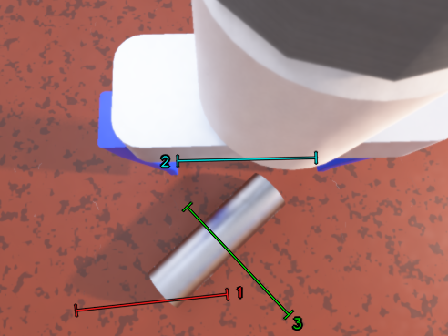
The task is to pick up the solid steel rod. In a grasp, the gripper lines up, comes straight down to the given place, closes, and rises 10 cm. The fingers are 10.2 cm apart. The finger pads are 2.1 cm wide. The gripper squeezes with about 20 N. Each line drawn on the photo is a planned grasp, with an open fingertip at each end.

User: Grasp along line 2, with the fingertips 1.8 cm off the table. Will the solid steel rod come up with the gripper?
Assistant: No.
